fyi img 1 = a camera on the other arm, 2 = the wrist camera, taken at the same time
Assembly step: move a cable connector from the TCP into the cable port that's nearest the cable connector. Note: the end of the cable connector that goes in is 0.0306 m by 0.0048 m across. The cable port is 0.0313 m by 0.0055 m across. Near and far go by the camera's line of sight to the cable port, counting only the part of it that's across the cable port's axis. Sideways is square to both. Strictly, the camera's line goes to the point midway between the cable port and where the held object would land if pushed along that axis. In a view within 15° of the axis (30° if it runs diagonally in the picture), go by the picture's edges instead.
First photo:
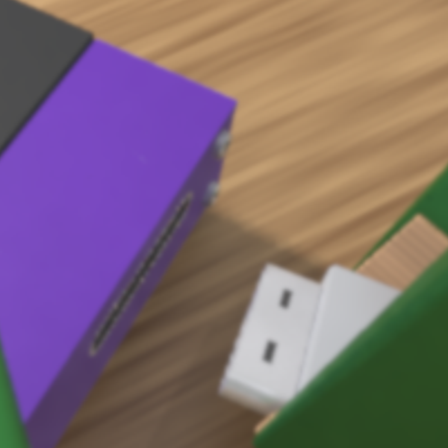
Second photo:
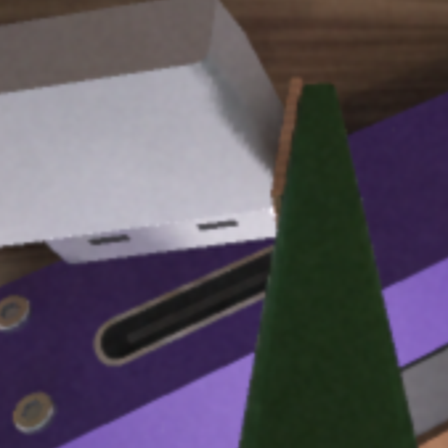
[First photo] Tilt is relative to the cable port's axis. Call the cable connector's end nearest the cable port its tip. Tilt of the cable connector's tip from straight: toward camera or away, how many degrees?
Toward, 5.9°
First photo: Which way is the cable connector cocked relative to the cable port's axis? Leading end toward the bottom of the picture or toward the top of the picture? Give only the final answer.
down
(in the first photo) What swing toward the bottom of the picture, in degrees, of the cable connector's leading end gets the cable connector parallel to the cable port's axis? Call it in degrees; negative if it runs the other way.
-5.0
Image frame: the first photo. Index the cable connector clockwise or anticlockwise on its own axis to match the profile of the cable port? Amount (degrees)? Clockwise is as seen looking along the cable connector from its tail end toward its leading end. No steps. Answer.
24.6° anticlockwise
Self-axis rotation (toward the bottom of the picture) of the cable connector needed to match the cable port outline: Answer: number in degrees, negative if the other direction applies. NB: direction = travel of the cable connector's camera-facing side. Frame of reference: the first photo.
24.6
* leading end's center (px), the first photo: (244, 323)
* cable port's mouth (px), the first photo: (143, 270)
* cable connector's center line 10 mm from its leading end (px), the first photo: (307, 350)
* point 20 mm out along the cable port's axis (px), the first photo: (259, 331)
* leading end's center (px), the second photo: (180, 233)
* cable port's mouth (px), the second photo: (213, 296)
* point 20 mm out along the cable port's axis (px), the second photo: (175, 222)
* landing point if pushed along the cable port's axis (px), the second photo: (213, 296)
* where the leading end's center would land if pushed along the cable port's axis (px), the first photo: (143, 270)
